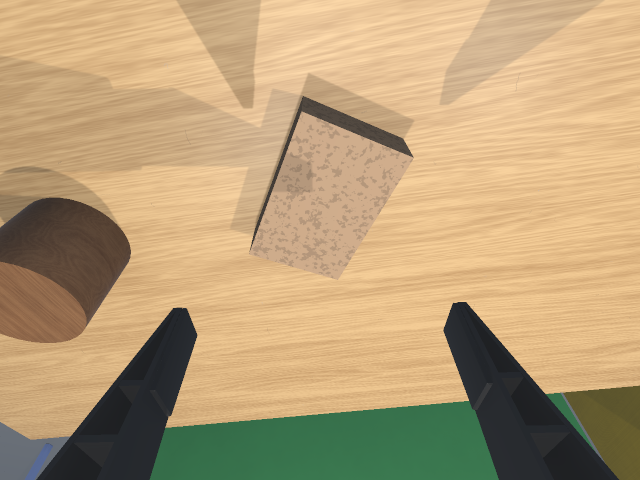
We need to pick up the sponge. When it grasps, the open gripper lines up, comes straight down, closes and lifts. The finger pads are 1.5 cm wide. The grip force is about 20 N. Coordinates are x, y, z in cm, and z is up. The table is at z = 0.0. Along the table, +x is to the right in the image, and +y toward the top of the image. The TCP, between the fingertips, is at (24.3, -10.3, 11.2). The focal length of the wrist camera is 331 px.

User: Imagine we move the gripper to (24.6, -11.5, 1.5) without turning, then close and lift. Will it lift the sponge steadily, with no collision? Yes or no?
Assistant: Yes

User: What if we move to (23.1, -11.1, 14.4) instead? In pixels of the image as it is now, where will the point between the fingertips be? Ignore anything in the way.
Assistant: (280, 427)

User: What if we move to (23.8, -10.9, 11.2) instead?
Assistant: (305, 330)

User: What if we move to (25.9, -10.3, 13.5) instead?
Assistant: (378, 383)

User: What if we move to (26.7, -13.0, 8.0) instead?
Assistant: (369, 300)

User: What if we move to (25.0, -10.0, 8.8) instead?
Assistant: (336, 264)

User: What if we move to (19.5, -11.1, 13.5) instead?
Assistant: (163, 398)

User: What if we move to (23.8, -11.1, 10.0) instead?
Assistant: (306, 308)

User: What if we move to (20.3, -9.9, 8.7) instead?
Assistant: (218, 262)
